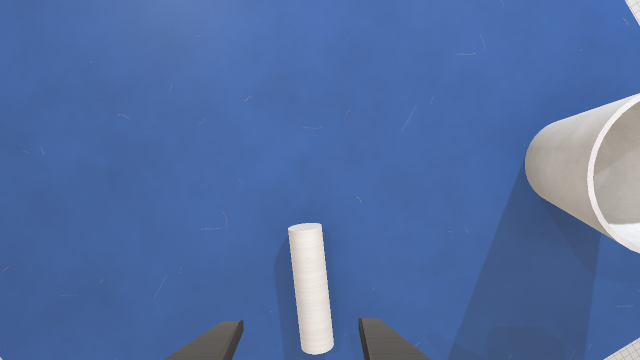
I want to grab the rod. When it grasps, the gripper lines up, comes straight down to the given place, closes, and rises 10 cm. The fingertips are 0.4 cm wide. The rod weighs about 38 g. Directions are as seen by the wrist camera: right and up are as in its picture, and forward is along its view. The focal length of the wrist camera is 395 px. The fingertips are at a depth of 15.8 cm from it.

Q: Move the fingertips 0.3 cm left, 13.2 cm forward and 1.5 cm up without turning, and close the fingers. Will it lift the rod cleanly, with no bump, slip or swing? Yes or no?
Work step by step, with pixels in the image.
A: Open fingertips: (273, 238) and (336, 237)
Their height above the table: 0.8 cm
Way in: clear.
The fingers overlap it by 1.6 cm from their tips.
Width at the pads: 2.4 cm
Once gripped, the pads press on it about 5° from head-on.
Weight: about 38 g
Center of mass: (311, 287), 3.6 cm horizontally from the middle of where it's gripped
The pads can hold that.
Answer: Yes

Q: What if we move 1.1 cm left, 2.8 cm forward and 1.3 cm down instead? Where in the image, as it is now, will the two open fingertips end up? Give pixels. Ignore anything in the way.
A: (231, 330) and (328, 328)

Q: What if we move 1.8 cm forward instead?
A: (251, 310) and (354, 308)

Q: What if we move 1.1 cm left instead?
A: (217, 325) and (332, 323)

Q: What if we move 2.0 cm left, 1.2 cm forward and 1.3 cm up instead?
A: (203, 284) and (309, 282)
